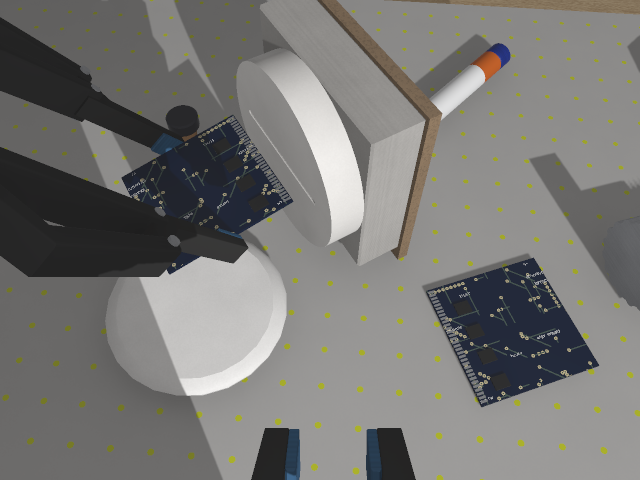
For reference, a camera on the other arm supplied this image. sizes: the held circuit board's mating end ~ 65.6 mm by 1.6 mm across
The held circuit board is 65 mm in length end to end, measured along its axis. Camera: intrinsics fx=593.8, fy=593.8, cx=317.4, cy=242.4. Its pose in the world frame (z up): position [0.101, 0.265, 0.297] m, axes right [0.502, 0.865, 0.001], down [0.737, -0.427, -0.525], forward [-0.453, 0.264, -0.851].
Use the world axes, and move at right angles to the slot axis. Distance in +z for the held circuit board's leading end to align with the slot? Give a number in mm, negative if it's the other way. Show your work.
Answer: Move down in the image ≈ 3.4 mm, along [0.79, 0.00, -0.61]
Move away from the camera ≈ -4.6 mm, along [-0.61, 0.00, -0.79]
z: 3.4 × -0.61 + -4.6 × -0.79 = 1.6 mm
Answer: 1.6
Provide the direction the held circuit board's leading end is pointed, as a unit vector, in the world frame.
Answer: [0.00, 0.98, 0.18]
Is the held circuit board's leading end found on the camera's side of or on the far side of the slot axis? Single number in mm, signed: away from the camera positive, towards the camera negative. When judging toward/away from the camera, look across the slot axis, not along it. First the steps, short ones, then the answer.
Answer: Leading end at (261, 155), slot at (280, 155)
Gap along the axis ≈ 7.5 mm
Pushed straight in, it lands at (275, 149)
Its miss has a component of 2.5 px away from the camera
Scale that way ≈ 0.55 px/mm
Offset = 2.5 / 0.55 = 4.5 mm
Answer: 4.5
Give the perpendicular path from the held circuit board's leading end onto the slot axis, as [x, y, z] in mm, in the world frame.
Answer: [5.5, 0.0, 1.6]
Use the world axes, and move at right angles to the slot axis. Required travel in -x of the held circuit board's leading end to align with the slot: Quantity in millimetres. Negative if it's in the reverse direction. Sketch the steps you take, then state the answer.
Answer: Move down in the image ≈ 3.4 mm, along [0.79, 0.00, -0.61]
Move away from the camera ≈ -4.6 mm, along [-0.61, 0.00, -0.79]
x: 3.4 × 0.79 + -4.6 × -0.61 = 5.5 mm
Answer: -5.5
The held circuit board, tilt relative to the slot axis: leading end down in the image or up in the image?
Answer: Up
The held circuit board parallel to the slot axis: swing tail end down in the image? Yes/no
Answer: No
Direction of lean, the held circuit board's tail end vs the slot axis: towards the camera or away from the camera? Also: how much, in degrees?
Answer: Away, 8 degrees
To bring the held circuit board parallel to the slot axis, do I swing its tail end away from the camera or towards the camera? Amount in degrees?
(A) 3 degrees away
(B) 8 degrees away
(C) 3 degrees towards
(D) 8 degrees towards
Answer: D
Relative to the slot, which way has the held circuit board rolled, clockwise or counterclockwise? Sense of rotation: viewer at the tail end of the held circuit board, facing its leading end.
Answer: Counterclockwise
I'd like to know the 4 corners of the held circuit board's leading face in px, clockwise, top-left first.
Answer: (234, 115), (291, 198), (292, 200), (235, 117)
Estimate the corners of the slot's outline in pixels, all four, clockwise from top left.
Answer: (250, 111), (313, 200), (313, 203), (250, 114)
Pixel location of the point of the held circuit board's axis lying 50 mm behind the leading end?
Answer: (171, 207)
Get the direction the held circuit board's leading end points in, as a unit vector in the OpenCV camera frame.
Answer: [0.85, -0.51, 0.11]
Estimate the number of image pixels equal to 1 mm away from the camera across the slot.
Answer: 0.6
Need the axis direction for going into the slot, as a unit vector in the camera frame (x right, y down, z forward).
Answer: [0.87, -0.43, 0.26]
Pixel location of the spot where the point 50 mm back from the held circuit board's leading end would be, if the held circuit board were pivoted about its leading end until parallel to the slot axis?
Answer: (166, 197)
